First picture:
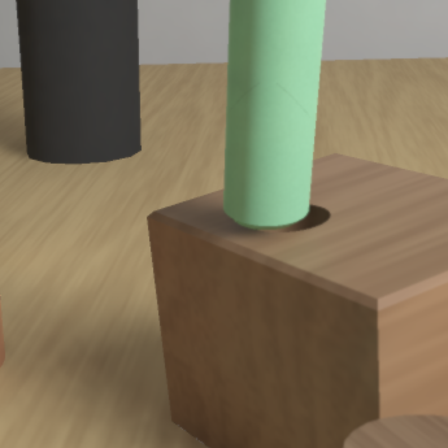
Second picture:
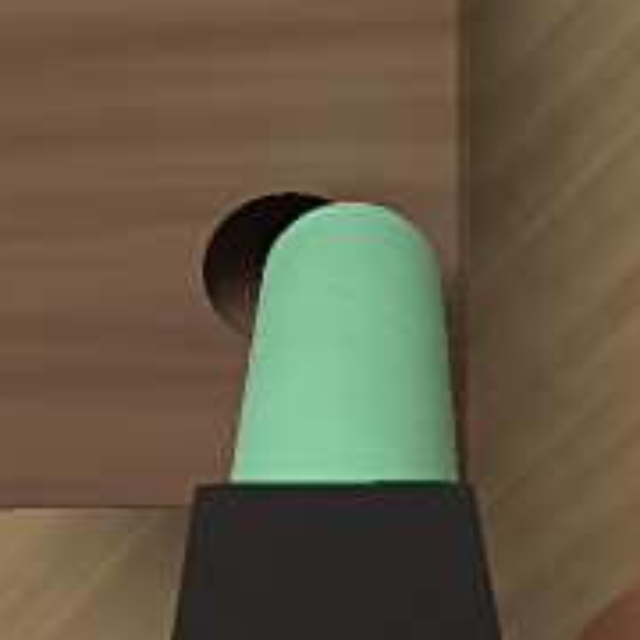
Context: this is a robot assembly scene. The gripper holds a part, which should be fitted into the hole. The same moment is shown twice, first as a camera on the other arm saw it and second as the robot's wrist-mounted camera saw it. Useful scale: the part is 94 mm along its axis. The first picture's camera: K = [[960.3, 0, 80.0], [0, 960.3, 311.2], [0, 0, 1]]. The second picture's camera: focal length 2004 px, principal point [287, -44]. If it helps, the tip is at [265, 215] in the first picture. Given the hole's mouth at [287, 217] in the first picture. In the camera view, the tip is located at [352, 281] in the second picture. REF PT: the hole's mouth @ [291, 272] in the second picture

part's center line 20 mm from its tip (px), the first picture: [269, 131]
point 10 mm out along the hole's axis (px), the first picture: [285, 175]
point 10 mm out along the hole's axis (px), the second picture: [289, 321]
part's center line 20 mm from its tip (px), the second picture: [349, 356]
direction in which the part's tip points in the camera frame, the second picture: [0.04, -0.20, 0.98]
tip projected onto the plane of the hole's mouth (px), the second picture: [351, 269]
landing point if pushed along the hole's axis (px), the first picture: [265, 225]
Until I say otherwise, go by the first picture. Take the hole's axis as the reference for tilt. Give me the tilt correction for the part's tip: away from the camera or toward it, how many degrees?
Toward the camera, 7°
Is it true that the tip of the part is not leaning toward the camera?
Yes
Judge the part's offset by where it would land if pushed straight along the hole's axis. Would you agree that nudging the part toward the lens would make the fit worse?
Yes
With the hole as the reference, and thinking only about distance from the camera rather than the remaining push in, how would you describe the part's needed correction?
Further from the camera
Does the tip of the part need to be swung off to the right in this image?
Yes.
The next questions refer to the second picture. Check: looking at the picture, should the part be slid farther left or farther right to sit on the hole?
Farther left
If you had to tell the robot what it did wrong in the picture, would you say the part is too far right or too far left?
I'd say it's too far right.
